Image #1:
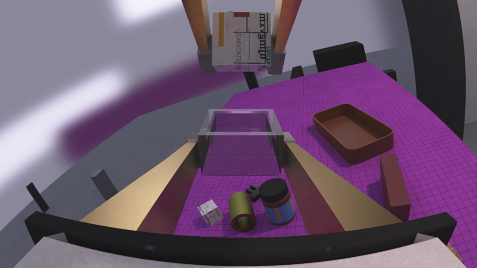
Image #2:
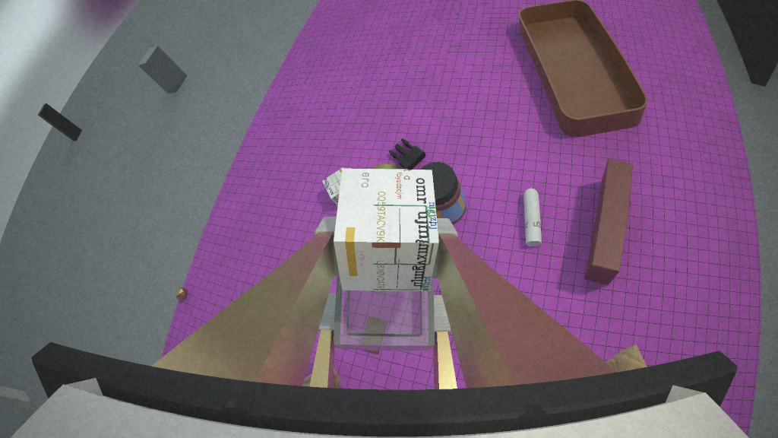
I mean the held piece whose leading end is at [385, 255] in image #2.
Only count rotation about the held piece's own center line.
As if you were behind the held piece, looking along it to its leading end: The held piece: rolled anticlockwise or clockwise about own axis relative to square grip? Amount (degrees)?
0.0°
